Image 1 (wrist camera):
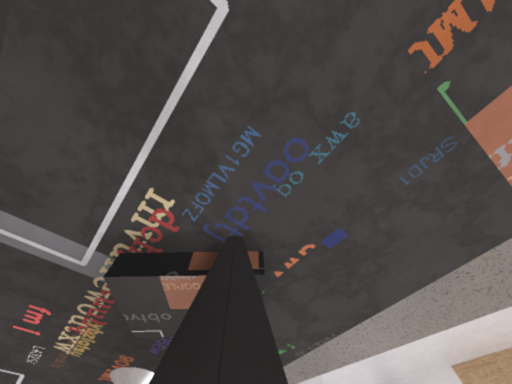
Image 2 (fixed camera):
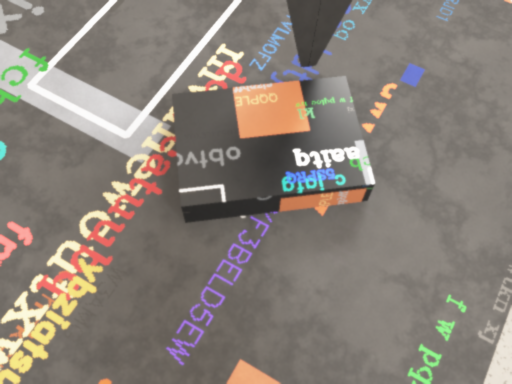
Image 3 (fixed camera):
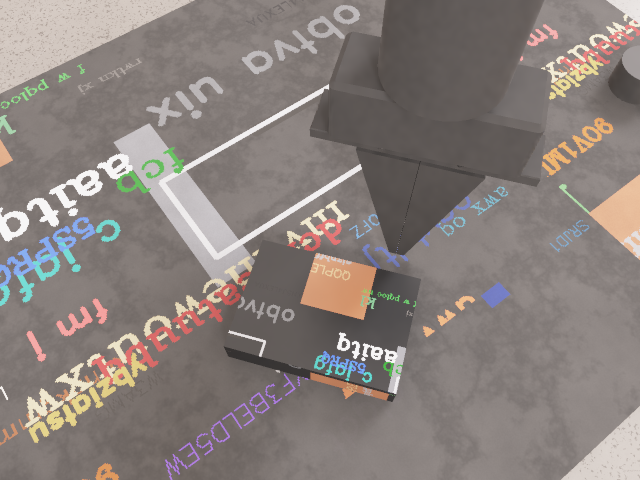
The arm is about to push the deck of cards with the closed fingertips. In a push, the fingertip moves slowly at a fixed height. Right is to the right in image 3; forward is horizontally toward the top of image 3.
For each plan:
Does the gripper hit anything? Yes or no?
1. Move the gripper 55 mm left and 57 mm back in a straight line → Yes
